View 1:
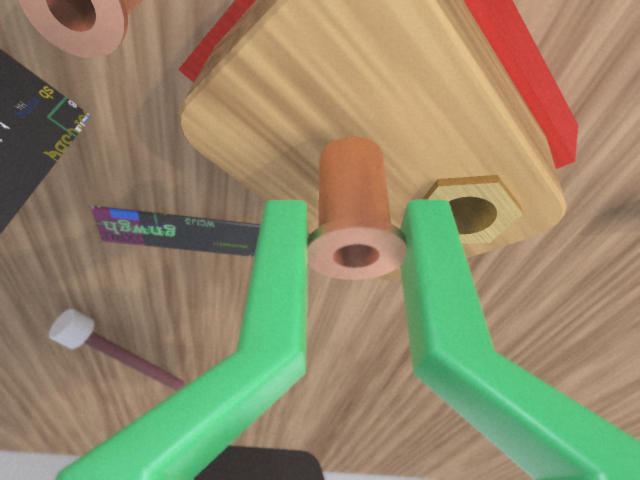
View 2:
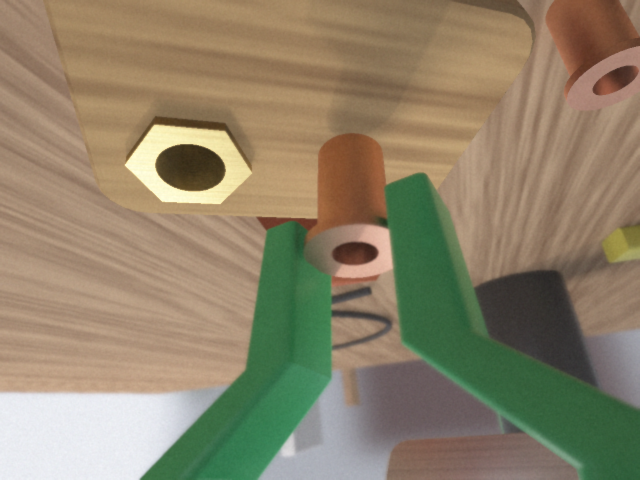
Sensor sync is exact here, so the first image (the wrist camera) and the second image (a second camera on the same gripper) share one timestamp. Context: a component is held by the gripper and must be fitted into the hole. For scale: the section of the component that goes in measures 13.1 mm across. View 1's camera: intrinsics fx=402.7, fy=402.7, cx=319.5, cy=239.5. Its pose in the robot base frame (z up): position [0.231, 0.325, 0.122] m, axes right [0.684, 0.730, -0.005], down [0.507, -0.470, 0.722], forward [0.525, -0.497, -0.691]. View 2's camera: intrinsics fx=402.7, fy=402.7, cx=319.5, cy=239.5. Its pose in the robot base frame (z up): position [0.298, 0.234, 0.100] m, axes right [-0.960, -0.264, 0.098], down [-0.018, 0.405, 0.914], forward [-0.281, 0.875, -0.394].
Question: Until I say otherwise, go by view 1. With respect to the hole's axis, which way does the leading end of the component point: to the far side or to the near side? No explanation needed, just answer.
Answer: Near side
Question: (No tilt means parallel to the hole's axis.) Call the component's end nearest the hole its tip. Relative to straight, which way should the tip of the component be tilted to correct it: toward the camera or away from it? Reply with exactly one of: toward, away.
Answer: away
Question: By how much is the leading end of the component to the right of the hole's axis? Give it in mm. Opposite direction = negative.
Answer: -24
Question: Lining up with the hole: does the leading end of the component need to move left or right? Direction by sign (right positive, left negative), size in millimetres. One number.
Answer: 24
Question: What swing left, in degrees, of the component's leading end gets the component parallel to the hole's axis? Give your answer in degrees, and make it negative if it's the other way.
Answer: -7
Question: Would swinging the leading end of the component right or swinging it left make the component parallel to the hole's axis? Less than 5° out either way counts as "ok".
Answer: Right
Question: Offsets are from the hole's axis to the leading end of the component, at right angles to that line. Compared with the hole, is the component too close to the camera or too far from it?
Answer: Too close
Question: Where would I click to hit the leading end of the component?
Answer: (351, 160)
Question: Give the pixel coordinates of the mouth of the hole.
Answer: (465, 216)
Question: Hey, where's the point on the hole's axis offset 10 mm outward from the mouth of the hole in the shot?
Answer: (469, 251)
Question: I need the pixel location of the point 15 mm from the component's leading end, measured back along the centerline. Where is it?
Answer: (354, 221)
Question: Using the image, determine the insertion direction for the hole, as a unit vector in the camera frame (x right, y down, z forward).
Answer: [0.14, -0.80, 0.59]
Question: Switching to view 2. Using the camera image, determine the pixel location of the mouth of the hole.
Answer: (191, 169)
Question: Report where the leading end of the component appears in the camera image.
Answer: (350, 157)
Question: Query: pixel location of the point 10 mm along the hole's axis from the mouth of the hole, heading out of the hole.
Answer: (189, 208)
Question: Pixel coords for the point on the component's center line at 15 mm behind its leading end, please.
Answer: (353, 218)
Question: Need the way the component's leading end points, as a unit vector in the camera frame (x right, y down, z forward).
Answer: [0.00, -0.84, 0.54]
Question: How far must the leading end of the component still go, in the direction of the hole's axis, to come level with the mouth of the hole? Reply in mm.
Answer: 3 mm
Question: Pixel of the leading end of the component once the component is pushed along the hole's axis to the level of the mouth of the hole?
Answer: (347, 149)
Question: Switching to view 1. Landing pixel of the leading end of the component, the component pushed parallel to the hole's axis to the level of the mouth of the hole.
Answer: (352, 152)
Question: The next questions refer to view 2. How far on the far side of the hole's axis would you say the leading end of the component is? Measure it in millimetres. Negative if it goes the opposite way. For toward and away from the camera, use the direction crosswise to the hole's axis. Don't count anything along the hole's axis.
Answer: -2
